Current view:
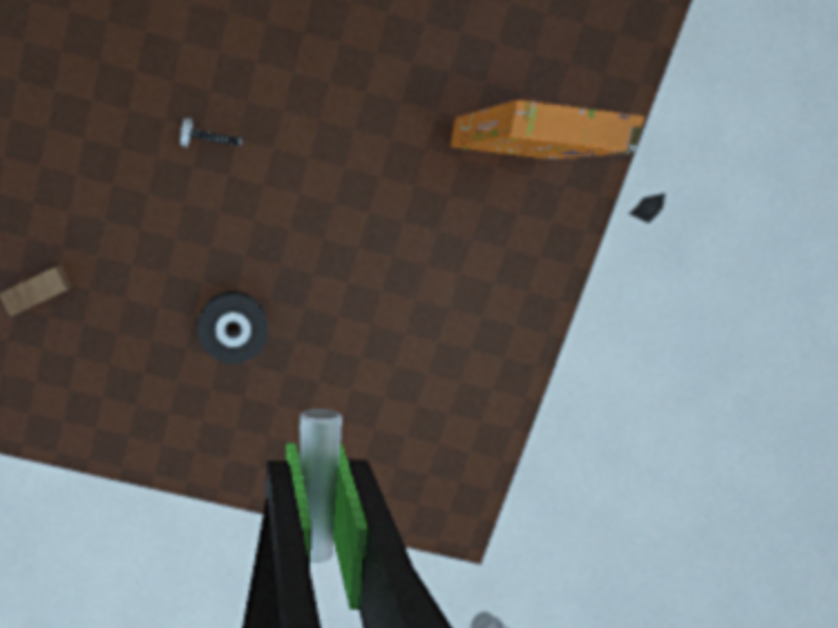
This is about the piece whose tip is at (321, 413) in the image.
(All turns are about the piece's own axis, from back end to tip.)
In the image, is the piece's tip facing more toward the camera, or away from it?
toward

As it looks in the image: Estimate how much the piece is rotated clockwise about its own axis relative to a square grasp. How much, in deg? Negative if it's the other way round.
3
